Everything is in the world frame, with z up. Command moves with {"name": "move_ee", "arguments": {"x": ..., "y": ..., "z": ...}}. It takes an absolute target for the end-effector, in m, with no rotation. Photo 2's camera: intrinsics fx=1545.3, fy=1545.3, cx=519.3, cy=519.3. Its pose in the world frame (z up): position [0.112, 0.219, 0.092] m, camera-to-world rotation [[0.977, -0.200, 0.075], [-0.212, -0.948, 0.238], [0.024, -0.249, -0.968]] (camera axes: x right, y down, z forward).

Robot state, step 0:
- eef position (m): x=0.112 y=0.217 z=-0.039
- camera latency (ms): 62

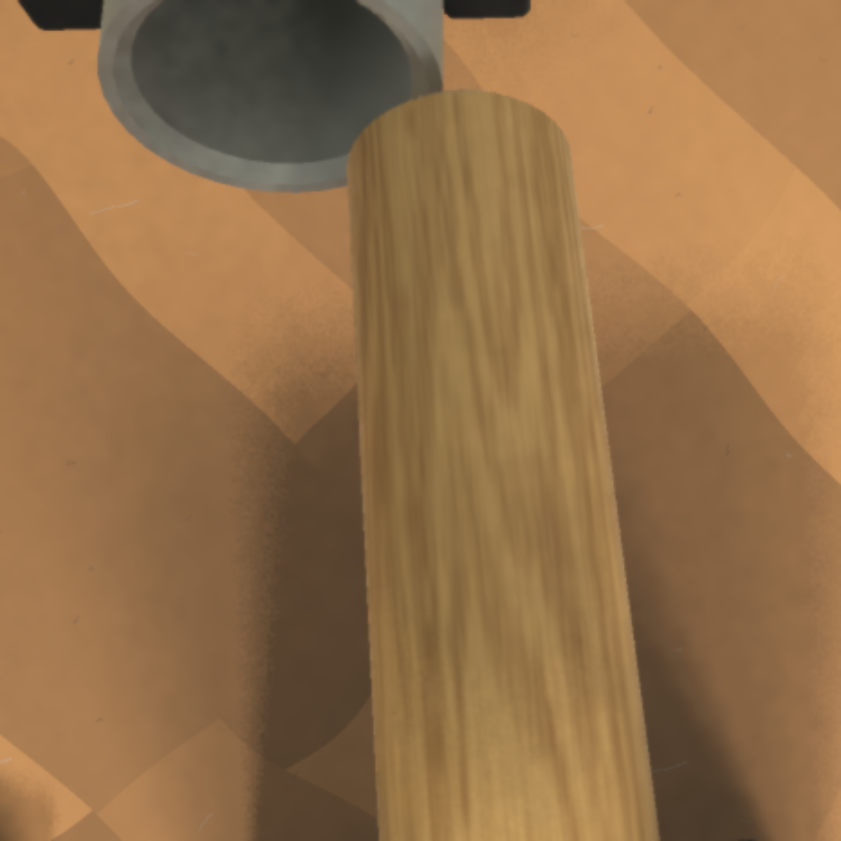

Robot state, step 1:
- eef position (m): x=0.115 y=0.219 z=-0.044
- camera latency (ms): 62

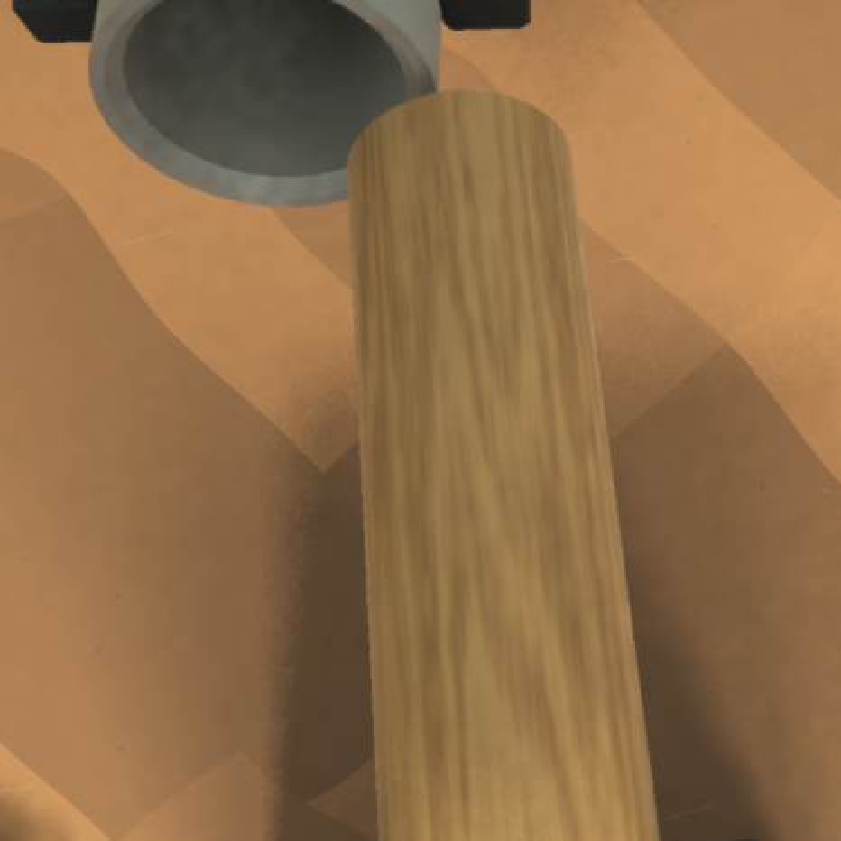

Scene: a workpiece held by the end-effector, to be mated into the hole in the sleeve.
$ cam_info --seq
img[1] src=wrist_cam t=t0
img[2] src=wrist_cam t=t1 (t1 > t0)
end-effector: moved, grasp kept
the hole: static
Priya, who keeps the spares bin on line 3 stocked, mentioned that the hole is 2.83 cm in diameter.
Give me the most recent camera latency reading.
62 ms

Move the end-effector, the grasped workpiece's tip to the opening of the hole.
{"name": "move_ee", "arguments": {"x": 0.097, "y": 0.226, "z": -0.038}}
